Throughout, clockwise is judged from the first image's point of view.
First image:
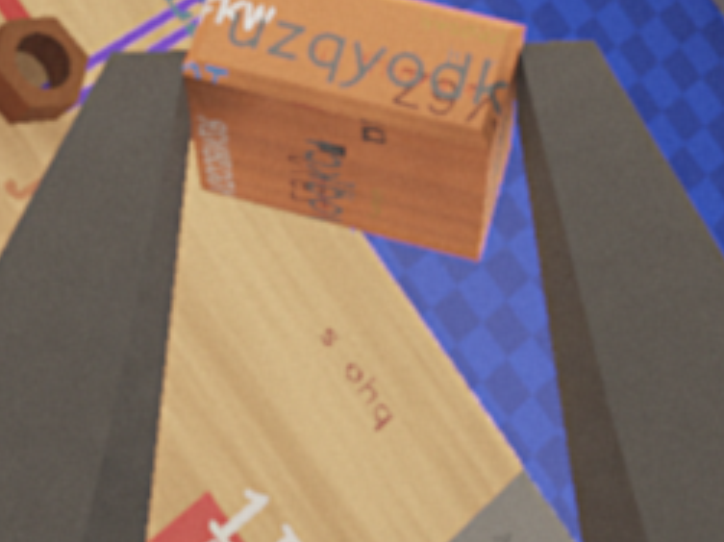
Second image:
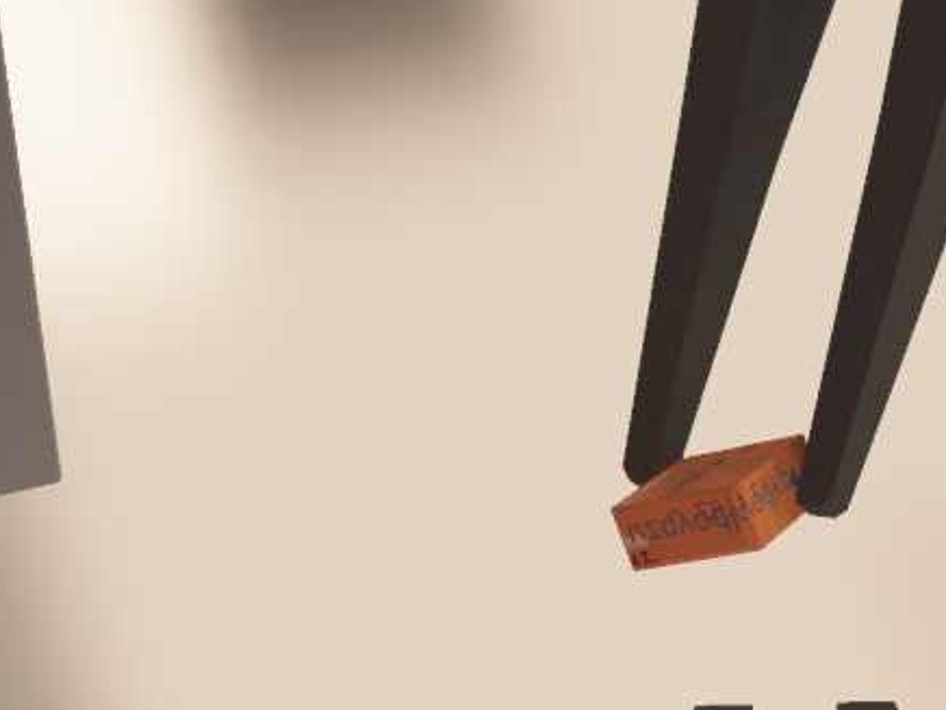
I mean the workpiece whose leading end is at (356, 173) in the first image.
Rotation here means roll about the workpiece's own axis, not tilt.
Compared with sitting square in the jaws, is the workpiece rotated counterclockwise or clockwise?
Clockwise
